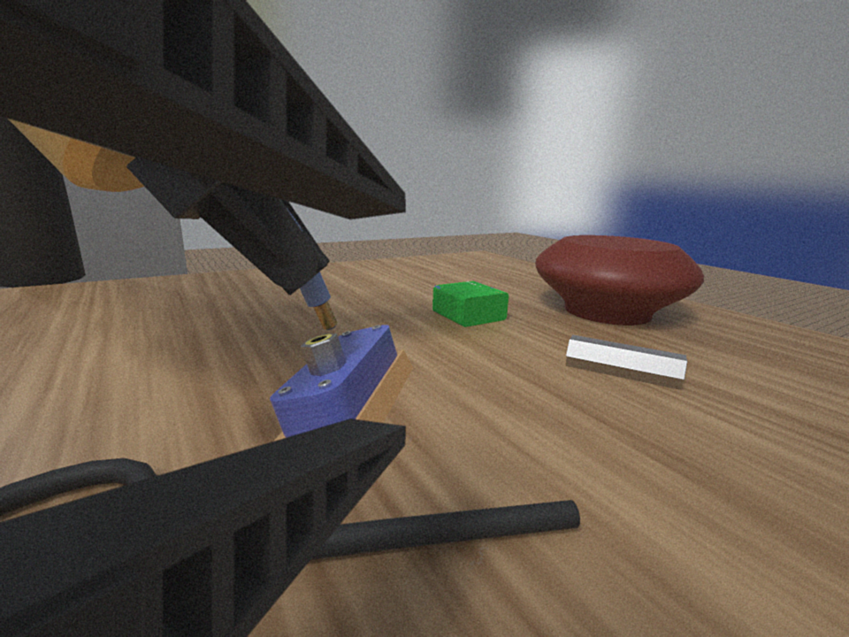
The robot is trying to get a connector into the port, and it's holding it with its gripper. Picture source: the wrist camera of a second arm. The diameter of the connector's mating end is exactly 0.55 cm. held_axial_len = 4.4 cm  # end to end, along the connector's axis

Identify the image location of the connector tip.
(331, 327)
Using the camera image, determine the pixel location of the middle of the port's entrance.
(318, 339)
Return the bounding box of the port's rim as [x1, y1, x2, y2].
[310, 335, 327, 342]
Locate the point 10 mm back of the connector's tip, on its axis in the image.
(320, 303)
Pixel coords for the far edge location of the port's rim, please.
(318, 337)
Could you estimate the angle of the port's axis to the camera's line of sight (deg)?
77°
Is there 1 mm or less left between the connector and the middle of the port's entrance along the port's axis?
yes
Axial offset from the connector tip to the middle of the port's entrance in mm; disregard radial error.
1 mm
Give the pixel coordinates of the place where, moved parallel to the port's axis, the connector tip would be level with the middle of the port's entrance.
(331, 329)
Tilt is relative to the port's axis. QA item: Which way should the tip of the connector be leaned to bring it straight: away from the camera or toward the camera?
The tip should be leaned 11° toward the camera.
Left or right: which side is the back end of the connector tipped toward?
Left
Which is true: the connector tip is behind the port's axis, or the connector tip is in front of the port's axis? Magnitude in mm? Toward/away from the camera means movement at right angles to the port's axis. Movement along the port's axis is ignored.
behind, 8 mm
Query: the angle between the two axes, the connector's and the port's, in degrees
12°
